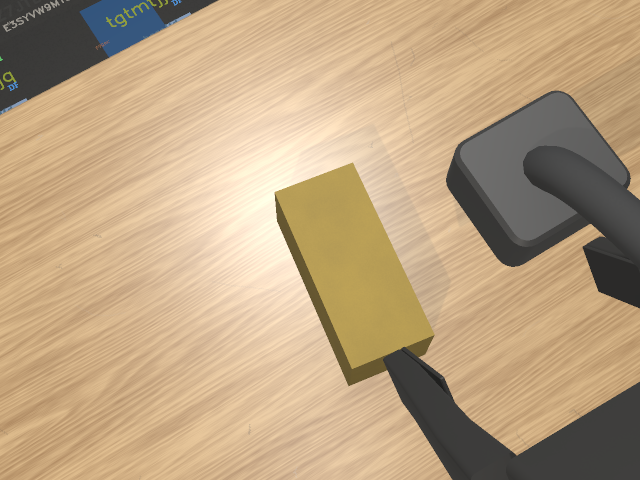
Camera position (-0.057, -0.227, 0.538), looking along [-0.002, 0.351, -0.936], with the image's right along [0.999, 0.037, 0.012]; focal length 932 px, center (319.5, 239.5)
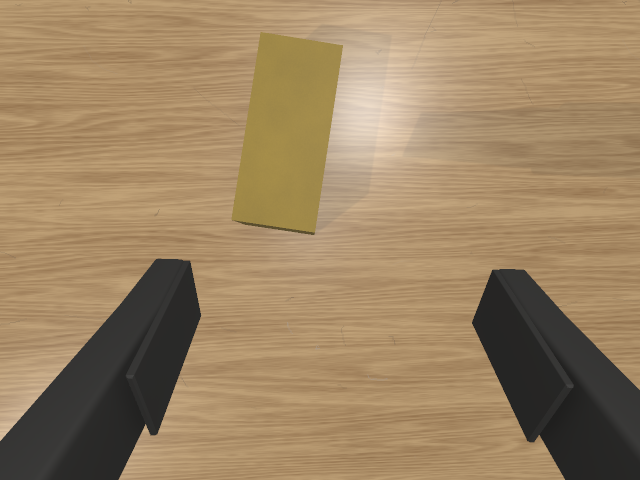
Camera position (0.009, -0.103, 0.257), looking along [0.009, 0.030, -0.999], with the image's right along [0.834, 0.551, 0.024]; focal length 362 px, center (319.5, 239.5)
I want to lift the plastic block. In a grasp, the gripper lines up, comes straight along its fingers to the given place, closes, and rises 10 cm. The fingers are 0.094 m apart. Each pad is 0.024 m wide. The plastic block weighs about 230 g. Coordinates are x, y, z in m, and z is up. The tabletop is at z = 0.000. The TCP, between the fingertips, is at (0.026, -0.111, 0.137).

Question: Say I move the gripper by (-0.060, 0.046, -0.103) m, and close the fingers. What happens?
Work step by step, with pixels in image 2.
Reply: Open fingertips: (209, 152) and (362, 157)
Their height above the table: 0.034 m
Way in: clear.
The fingers overlap it by 0.022 m from their tips.
Width at the pads: 0.052 m
Once gripped, the pads press on it about 5° from head-on.
Weight: about 230 g
Center of mass: (289, 143)
The pads can hold that.
Answer: It's held firmly, and lifts cleanly.

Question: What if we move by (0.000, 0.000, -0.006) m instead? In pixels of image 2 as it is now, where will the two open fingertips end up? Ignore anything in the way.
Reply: (202, 286) and (472, 293)

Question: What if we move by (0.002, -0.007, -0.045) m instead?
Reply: (223, 293) and (430, 299)

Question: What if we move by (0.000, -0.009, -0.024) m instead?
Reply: (203, 300) and (440, 307)
